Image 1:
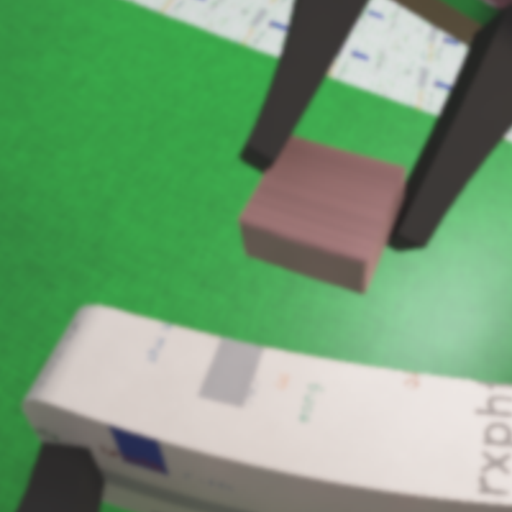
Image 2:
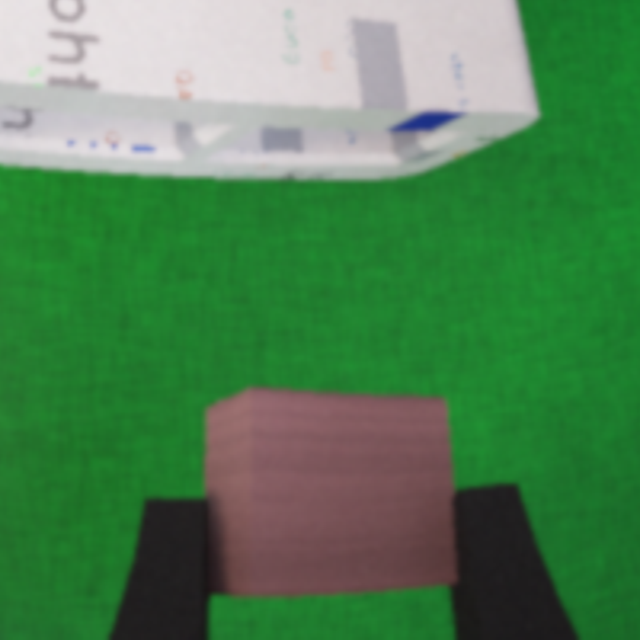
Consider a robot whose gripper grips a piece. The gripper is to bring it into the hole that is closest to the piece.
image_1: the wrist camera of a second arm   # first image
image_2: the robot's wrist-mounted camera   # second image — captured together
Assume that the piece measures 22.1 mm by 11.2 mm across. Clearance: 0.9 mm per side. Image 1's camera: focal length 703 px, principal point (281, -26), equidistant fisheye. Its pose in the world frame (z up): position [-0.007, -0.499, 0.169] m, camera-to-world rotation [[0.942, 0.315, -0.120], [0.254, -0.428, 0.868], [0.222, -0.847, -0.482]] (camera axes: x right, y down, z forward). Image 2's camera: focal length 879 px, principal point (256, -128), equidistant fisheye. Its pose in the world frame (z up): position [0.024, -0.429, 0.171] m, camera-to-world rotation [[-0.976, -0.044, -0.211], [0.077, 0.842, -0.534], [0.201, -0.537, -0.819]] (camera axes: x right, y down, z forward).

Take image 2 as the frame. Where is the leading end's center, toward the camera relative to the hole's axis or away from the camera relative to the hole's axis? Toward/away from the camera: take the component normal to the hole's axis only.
Toward
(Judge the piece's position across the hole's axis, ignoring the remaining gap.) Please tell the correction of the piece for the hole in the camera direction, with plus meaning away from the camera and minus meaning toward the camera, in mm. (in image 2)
+1.6 mm
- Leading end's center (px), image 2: (326, 403)
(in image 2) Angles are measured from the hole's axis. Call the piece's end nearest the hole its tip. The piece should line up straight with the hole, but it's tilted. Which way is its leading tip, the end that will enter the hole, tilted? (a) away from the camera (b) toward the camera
a
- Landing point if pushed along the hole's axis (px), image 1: (252, 404)
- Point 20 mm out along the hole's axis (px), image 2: (354, 324)
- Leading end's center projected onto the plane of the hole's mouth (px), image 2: (302, 149)
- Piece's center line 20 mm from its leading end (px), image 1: (344, 171)
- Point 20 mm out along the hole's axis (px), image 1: (264, 291)
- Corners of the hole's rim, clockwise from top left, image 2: (215, 159), (265, 129), (454, 134), (392, 163)
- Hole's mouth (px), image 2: (335, 148)
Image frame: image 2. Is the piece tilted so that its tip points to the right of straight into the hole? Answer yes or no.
yes
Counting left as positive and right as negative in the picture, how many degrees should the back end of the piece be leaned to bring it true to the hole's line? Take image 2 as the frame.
-3°
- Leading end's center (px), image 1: (301, 260)
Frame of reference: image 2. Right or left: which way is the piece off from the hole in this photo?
It's off to the left.
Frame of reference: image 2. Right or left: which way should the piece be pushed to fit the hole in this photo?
It should be pushed to the right.
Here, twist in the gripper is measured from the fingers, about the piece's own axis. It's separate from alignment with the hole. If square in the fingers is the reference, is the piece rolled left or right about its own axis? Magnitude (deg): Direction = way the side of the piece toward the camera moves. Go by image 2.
Right, 25 degrees
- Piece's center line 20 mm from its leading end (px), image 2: (332, 587)
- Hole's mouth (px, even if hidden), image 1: (225, 396)
